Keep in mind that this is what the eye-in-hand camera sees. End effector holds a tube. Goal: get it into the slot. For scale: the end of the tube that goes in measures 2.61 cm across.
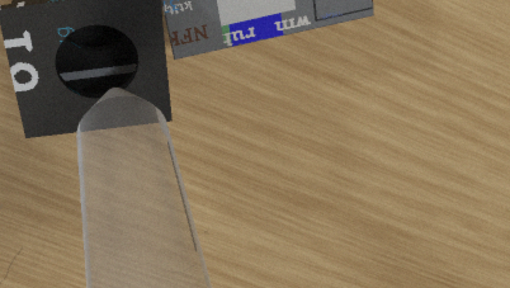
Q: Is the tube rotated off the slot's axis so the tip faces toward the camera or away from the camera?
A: Away
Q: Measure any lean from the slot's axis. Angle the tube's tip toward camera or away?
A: toward
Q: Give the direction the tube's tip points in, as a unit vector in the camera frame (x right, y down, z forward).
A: [-0.01, -0.51, 0.86]
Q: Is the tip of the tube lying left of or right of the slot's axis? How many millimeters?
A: Right, 5 mm
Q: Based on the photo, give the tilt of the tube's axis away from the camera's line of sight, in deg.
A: 29 deg
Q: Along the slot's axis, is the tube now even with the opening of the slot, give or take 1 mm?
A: No
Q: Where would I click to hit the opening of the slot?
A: (96, 62)
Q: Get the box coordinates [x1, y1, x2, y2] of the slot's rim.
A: [55, 24, 138, 98]
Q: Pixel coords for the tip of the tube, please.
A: (115, 96)
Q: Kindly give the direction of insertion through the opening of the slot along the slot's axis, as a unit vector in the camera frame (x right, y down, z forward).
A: [0.03, -0.55, 0.84]
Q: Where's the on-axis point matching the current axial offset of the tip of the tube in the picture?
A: (97, 82)
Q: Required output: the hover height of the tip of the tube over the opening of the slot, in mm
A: 13 mm
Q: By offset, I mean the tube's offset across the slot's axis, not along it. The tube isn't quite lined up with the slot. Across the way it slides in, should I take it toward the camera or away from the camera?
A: toward
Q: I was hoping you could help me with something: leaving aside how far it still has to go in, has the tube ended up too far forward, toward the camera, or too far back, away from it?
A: back
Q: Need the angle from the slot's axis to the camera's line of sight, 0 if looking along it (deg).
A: 29 deg
